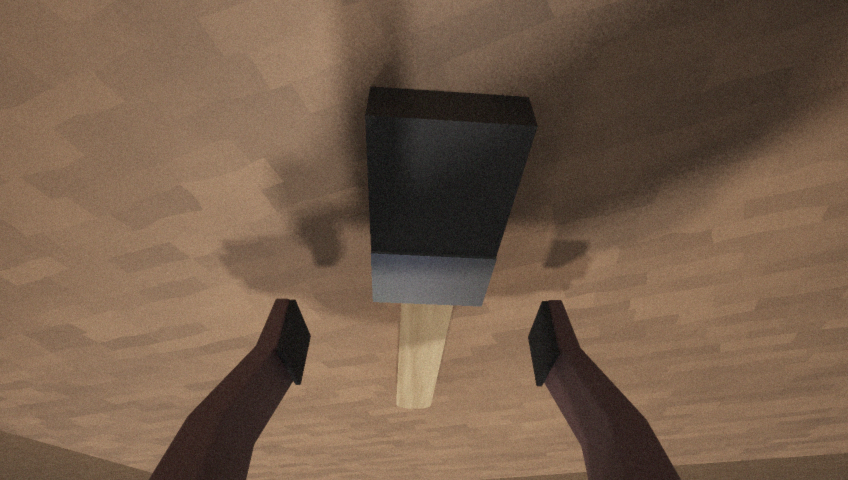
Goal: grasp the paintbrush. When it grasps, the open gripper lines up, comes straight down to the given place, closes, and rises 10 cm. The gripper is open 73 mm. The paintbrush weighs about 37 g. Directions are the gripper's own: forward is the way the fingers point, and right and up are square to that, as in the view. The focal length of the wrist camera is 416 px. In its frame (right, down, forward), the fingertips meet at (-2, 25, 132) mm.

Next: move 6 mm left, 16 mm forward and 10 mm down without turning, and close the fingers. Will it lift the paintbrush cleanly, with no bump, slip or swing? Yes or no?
Yes

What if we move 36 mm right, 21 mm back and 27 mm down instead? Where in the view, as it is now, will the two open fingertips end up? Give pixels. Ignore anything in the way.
(417, 415) and (637, 416)

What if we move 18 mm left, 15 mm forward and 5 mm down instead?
(263, 286) and (472, 288)

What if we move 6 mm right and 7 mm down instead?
(326, 328) and (547, 329)
